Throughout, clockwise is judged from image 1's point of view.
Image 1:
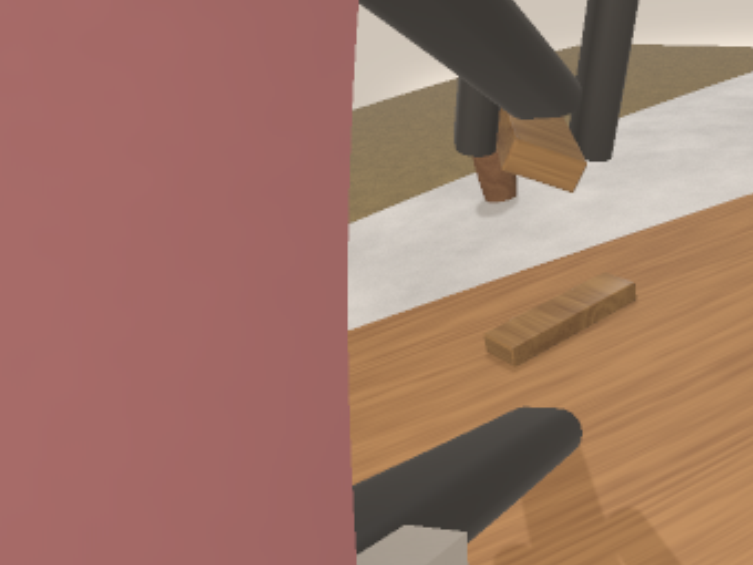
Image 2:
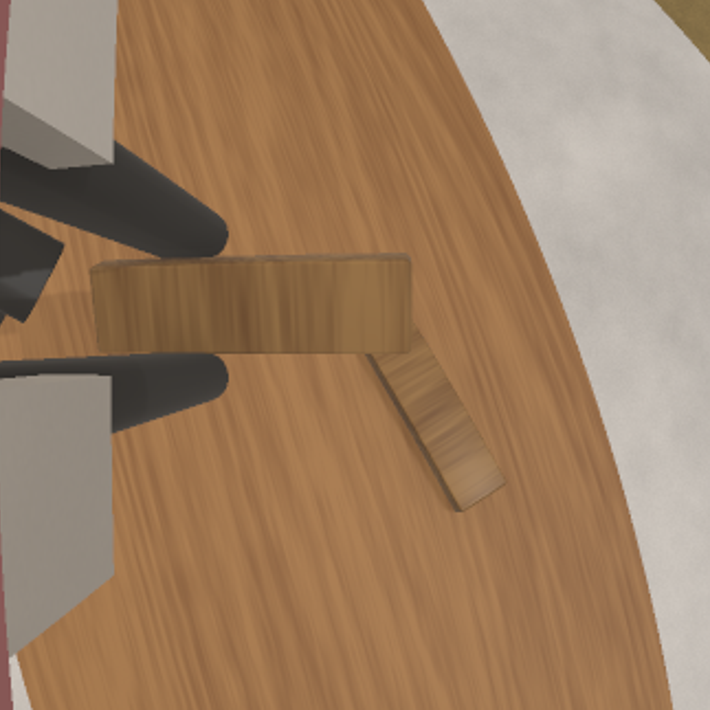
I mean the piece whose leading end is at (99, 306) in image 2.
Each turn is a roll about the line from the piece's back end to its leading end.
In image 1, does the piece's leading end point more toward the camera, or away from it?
toward
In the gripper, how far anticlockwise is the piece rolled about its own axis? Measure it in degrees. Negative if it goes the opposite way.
-17
